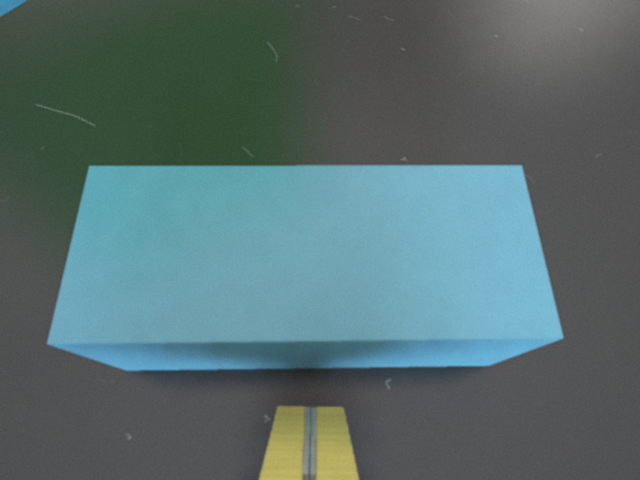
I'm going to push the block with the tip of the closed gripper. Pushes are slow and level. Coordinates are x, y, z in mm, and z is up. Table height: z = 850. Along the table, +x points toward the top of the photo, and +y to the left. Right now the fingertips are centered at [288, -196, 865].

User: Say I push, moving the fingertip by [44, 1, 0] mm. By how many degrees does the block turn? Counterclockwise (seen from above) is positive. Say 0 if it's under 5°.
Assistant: 0

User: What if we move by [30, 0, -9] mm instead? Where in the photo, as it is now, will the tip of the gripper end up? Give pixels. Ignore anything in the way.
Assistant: [310, 336]

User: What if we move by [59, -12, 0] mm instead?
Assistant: [350, 235]
